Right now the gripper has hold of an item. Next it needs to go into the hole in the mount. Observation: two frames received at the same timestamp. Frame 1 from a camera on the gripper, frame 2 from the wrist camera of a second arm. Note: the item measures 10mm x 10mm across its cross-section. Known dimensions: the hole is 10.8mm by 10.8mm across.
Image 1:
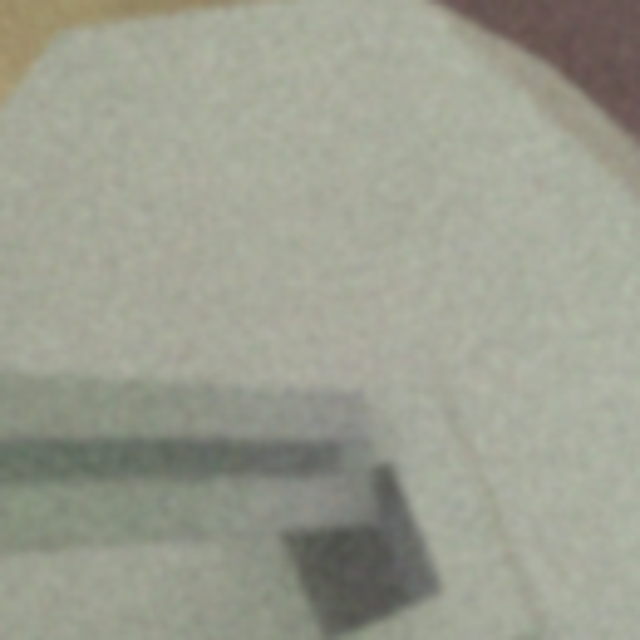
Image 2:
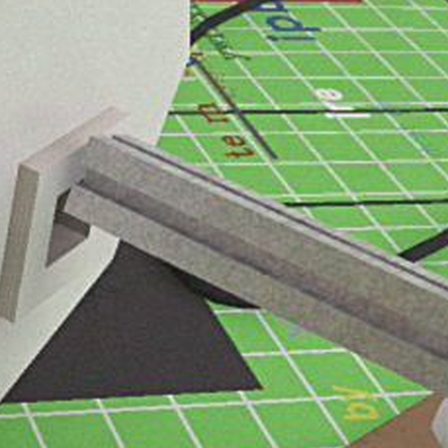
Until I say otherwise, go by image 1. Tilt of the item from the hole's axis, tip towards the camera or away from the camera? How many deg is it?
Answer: 0°

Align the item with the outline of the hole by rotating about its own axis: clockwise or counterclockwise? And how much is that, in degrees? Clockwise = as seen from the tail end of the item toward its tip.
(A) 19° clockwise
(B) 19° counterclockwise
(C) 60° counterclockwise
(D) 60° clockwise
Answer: B

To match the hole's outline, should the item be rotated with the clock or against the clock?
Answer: against

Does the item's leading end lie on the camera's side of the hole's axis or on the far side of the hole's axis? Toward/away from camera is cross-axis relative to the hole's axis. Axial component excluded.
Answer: far side

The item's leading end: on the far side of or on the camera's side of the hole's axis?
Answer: far side

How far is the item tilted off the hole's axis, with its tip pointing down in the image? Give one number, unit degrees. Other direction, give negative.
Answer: -1

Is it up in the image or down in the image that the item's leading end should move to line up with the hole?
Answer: down

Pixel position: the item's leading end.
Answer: (314, 464)

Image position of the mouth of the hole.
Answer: (358, 553)

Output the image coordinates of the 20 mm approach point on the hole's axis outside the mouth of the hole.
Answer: (241, 561)

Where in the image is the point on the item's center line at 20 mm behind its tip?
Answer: (191, 465)

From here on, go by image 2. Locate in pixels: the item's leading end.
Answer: (94, 171)

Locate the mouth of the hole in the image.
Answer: (73, 217)

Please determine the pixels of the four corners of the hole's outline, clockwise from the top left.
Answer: (57, 196), (102, 166), (88, 237), (44, 269)

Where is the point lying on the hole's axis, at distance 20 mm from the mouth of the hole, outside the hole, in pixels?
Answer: (212, 283)

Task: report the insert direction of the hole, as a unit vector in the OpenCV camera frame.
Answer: [-0.79, -0.35, 0.50]

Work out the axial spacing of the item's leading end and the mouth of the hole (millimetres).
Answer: 1.6

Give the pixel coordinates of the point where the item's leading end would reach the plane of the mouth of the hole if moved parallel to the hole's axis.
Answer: (83, 166)

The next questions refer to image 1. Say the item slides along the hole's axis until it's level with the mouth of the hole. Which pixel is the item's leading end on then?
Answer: (323, 464)

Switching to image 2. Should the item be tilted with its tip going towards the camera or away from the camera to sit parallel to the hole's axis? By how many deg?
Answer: 0°

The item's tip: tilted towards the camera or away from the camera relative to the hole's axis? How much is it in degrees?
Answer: 0°
